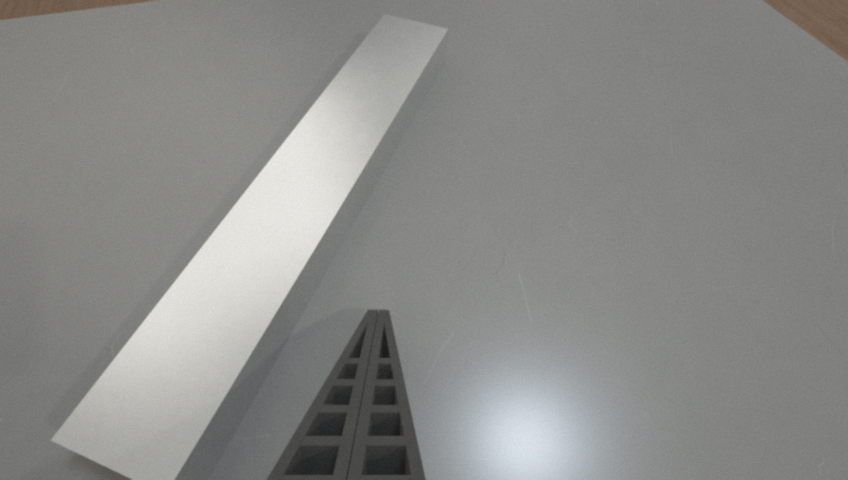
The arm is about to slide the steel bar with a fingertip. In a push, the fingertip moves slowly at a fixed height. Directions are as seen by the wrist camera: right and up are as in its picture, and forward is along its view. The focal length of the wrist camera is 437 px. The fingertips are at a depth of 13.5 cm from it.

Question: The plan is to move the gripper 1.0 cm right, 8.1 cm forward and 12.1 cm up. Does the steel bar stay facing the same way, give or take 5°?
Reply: No.
